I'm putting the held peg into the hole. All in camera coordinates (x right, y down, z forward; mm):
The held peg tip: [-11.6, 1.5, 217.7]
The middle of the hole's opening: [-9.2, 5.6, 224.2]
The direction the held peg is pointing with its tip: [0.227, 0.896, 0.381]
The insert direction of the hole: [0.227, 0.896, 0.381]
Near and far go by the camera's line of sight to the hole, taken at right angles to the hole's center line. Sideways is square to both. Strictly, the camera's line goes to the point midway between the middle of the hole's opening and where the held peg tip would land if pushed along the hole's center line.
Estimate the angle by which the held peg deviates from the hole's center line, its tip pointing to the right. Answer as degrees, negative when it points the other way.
0
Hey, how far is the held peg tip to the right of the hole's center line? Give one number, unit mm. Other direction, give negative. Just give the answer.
-2
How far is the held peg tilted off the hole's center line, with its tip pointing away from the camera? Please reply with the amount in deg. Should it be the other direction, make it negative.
0
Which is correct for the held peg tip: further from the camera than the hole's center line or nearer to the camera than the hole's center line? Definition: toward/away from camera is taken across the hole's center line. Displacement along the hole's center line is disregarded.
nearer
